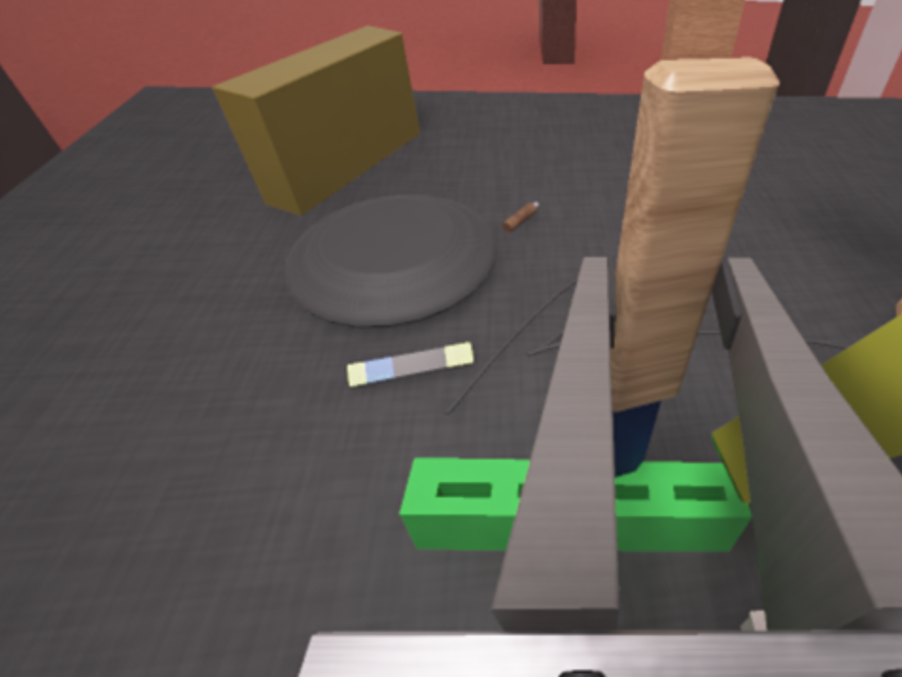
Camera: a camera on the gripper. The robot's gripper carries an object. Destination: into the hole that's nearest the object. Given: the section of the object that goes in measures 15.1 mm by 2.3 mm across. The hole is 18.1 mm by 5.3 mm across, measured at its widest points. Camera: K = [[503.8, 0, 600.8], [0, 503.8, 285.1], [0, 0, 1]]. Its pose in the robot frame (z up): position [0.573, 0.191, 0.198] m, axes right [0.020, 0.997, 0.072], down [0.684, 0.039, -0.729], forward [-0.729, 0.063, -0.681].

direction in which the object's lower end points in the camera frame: [-0.09, 0.74, 0.67]
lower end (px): [619, 475]
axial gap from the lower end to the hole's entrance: 2 mm
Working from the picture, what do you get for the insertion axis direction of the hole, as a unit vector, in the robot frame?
[0.00, 0.00, -1.00]
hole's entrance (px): [623, 492]
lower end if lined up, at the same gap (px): [623, 488]
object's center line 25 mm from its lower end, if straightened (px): [627, 436]
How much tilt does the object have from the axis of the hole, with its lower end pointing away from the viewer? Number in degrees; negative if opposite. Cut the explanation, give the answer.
-1
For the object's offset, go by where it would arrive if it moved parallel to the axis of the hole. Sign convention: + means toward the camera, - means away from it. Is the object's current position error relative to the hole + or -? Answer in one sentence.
The error is -.
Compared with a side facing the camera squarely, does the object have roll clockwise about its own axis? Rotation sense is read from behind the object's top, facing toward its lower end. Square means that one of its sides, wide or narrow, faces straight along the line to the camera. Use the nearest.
no
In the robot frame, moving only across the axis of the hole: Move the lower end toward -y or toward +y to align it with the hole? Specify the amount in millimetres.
1 mm +y
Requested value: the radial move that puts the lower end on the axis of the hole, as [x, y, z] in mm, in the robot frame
[4.8, 1.1, 0.0]
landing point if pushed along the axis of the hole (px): [619, 478]
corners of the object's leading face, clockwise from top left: [603, 478], [634, 468], [635, 471], [604, 481]
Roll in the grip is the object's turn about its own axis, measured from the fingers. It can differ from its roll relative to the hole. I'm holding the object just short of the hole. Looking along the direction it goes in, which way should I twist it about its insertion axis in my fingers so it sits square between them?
Clockwise
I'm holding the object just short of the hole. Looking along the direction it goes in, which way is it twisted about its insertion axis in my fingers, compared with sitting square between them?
Counterclockwise
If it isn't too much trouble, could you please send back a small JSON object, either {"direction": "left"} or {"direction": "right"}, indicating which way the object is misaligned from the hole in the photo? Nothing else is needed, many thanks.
{"direction": "left"}
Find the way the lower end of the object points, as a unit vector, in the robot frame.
[0.02, -0.02, -1.00]
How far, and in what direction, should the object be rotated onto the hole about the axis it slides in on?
18 degrees clockwise
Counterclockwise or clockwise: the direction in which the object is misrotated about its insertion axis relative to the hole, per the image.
counterclockwise
